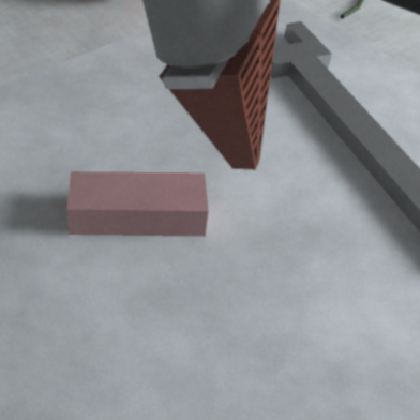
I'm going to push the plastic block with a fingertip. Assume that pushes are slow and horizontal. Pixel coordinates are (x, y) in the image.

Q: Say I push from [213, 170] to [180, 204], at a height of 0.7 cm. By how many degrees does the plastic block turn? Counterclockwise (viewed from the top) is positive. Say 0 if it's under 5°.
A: -23
